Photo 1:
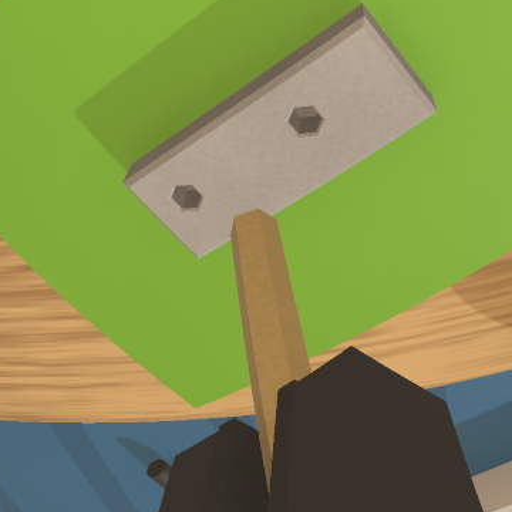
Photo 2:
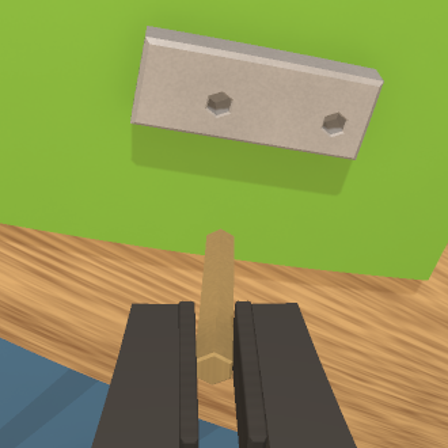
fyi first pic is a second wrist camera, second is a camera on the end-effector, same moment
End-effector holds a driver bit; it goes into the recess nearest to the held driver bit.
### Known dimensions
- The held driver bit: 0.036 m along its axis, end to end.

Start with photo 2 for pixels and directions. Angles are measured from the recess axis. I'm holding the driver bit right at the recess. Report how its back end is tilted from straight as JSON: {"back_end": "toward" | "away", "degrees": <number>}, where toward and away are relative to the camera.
{"back_end": "toward", "degrees": 12}
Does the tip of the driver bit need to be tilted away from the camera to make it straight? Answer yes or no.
no
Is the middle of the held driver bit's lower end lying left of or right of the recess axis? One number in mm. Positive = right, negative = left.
-2.6
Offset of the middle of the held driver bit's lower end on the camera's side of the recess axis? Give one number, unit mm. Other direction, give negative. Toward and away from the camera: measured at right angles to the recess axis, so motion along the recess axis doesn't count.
-7.2
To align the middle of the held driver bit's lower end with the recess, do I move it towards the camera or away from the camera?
towards
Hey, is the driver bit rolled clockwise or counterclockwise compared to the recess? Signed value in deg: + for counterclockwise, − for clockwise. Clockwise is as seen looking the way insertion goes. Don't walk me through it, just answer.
10
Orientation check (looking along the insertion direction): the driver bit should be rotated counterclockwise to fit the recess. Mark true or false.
False
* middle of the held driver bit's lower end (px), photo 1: (253, 225)
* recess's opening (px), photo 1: (304, 121)
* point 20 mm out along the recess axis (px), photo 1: (299, 185)
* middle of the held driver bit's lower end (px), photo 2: (220, 241)
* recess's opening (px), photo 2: (219, 104)
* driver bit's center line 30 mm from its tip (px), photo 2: (214, 344)
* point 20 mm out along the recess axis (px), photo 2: (225, 151)
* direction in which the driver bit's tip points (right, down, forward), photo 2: [0.06, -0.30, 0.95]
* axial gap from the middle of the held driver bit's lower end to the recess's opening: 38.7 mm
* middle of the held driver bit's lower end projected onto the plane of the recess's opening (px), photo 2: (210, 133)
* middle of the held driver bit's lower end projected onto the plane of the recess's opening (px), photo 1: (278, 87)
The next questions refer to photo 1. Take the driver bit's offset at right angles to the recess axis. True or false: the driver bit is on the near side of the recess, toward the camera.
True
